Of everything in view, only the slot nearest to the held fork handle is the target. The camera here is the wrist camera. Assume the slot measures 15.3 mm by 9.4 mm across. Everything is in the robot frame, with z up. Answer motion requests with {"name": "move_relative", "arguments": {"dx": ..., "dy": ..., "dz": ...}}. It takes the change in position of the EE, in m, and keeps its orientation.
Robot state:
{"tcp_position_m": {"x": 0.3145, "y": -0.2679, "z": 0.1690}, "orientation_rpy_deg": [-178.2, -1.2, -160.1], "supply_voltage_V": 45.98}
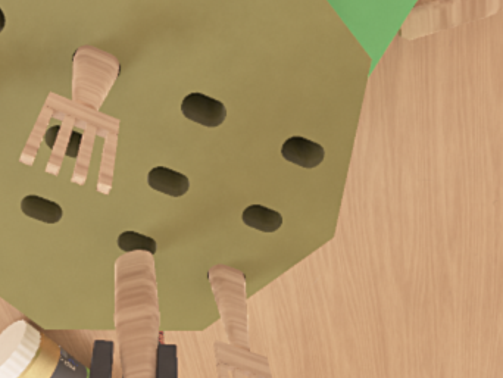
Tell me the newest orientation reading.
[-178.2, -1.2, -160.1]
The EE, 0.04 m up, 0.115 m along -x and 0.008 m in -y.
{"name": "move_relative", "arguments": {"dx": -0.1150, "dy": -0.0080, "dz": 0.0400}}
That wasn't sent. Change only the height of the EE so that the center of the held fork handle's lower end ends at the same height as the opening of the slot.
{"name": "move_relative", "arguments": {"dx": 0.0000, "dy": 0.0000, "dz": -0.0054}}
